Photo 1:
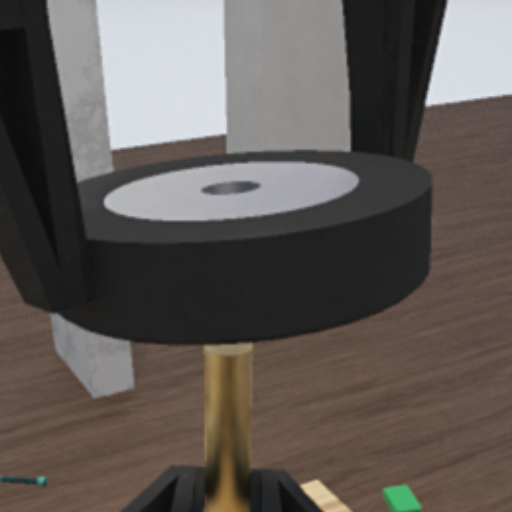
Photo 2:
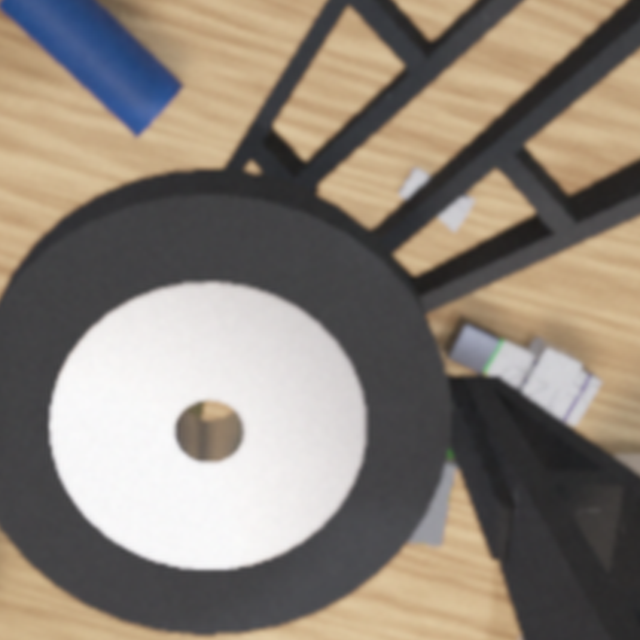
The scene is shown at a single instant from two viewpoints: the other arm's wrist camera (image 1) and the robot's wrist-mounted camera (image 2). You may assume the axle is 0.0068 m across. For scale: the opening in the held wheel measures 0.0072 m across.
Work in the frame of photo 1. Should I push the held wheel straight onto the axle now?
Not yet. Tilt the held wheel's back end 5 deg right, pivoting on its leading end. Shift the held wheel 1.3 mm left and 8.6 mm away from the camera. Then guide it straight on.
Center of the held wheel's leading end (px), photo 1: [238, 276]
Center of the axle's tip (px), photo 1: [228, 346]
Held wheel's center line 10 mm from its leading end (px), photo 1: [231, 195]
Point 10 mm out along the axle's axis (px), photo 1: [228, 276]
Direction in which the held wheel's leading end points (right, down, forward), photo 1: [0.08, 0.87, 0.48]
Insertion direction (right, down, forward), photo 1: [-0.02, 0.88, 0.47]
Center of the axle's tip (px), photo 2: [174, 405]
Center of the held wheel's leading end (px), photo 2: [209, 387]
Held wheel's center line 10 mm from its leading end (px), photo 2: [209, 428]
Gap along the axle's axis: 12.5 mm
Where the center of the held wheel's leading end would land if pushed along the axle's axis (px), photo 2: [219, 349]
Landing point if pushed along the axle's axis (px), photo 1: [237, 369]
